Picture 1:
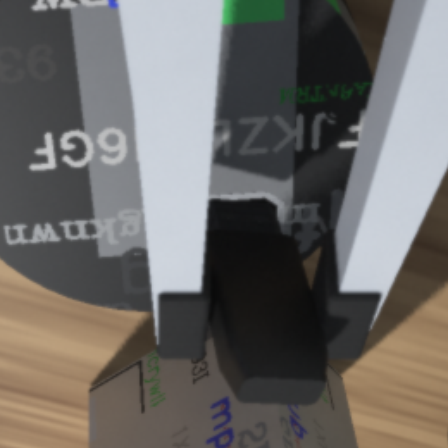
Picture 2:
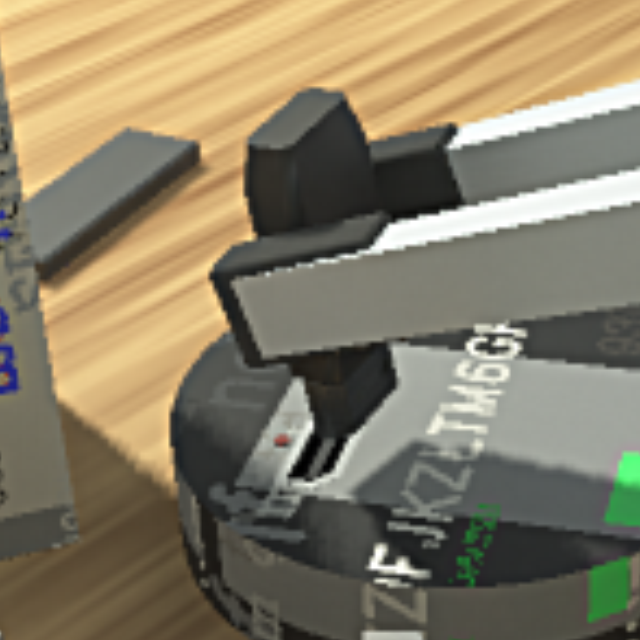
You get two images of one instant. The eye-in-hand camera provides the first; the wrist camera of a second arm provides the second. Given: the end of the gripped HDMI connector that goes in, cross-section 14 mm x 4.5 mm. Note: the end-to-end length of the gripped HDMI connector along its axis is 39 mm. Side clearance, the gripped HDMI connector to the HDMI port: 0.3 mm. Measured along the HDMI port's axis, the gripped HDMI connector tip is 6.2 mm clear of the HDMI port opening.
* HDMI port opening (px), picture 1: (236, 211)
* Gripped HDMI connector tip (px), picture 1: (236, 209)
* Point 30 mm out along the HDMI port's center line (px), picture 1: (254, 326)
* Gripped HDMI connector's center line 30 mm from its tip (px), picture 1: (269, 344)
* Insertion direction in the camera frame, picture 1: [-0.04, -0.70, 0.71]
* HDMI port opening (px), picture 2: (323, 447)
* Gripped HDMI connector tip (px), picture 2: (363, 407)
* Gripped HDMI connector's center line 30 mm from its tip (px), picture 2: (312, 191)
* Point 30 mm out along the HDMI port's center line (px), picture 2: (308, 230)
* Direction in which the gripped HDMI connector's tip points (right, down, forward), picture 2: [0.17, 0.79, 0.58]
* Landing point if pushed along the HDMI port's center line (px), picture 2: (365, 449)
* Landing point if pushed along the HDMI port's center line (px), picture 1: (233, 187)

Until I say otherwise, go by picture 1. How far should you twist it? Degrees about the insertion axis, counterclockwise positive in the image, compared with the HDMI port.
+16

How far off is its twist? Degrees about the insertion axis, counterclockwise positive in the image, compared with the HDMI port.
-16

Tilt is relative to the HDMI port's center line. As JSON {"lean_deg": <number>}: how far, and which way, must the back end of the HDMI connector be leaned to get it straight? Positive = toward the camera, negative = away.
{"lean_deg": 8}

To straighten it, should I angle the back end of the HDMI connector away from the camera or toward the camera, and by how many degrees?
Toward the camera, 8 degrees

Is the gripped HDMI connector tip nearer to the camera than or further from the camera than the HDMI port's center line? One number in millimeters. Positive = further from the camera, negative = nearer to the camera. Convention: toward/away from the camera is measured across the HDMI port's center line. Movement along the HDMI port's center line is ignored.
-5.2

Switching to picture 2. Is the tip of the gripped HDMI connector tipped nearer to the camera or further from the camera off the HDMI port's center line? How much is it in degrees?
Further, 2 degrees

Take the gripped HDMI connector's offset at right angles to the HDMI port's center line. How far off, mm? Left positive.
-5.1 mm

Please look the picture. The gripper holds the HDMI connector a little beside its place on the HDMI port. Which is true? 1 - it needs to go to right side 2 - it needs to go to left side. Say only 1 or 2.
2
